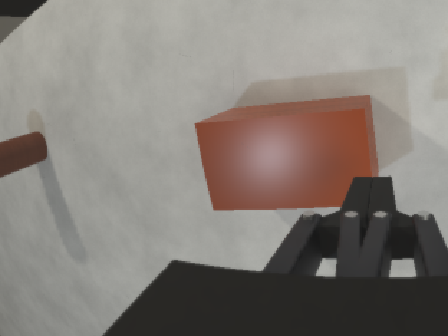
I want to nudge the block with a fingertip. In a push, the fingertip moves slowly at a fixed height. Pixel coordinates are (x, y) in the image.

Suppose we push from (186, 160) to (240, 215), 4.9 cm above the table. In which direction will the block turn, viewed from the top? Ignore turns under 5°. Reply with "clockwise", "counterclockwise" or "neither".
counterclockwise
